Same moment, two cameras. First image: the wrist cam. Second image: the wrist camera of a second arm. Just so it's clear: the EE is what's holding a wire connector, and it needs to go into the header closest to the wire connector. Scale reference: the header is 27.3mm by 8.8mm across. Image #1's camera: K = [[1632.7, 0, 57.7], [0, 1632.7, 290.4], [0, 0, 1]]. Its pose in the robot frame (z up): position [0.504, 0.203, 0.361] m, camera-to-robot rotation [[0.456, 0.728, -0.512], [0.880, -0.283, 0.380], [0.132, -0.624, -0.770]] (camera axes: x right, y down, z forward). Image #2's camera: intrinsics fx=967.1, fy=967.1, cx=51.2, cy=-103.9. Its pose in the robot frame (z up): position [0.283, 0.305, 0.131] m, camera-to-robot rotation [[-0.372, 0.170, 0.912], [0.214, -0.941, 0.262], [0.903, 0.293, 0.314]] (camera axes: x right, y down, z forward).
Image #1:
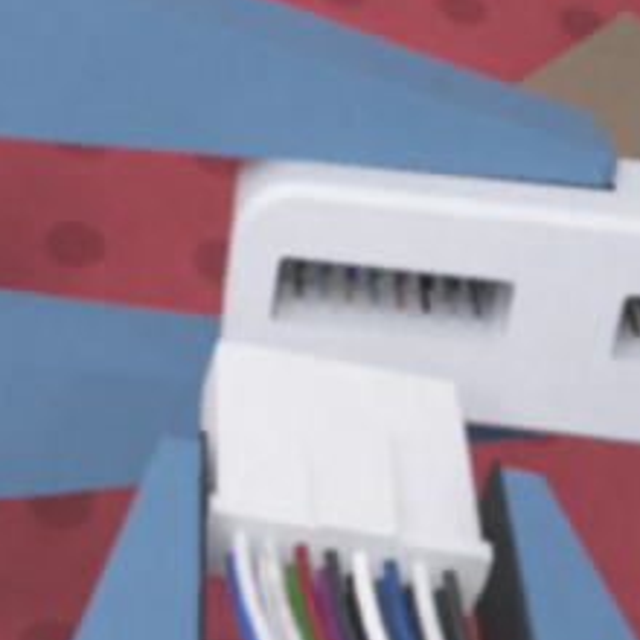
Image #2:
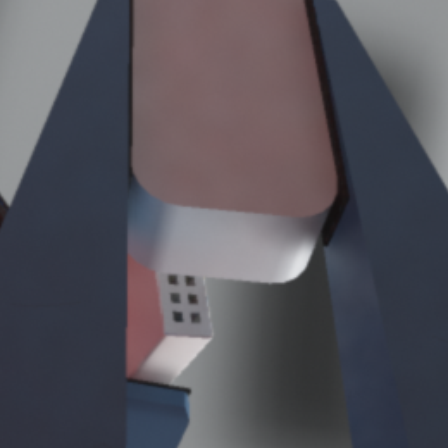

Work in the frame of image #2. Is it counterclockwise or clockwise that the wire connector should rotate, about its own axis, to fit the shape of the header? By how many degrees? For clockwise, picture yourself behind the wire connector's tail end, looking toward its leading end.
7 degrees counterclockwise
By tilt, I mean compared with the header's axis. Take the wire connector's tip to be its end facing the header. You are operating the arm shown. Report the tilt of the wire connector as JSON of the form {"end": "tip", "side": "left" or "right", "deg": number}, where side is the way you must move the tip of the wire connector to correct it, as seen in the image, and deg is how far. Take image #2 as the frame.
{"end": "tip", "side": "left", "deg": 12}
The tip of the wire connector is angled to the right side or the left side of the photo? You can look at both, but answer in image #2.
It is angled to the right side.
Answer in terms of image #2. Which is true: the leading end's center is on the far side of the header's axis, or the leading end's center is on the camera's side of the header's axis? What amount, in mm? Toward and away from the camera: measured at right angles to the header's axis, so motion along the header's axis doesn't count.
8 mm to the camera's side
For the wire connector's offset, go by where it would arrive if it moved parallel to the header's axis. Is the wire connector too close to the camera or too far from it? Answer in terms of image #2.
Too close
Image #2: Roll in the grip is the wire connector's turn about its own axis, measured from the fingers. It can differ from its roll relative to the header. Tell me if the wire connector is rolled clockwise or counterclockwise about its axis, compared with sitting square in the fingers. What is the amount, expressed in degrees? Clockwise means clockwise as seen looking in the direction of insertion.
6 degrees clockwise
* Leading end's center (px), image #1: (328, 387)
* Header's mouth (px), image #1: (391, 301)
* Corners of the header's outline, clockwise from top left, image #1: (278, 255), (516, 281), (502, 347), (269, 321)
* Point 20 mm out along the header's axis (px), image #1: (401, 390)
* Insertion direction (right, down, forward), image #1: [0.13, -0.46, 0.88]
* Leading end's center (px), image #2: (177, 254)
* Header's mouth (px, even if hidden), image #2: (216, 174)
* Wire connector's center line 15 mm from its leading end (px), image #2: (149, 292)
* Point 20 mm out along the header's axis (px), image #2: (197, 241)
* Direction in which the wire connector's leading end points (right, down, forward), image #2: [0.25, -0.71, -0.66]
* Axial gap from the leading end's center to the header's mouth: 13 mm
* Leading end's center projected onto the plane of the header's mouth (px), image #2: (189, 208)
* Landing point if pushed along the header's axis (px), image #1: (326, 329)
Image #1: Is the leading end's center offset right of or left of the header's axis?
Left
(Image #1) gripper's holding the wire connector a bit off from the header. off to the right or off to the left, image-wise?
to the left
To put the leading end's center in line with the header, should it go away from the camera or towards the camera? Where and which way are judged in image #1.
Towards
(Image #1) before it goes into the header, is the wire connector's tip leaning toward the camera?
yes
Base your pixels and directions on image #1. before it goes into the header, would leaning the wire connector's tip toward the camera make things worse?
yes
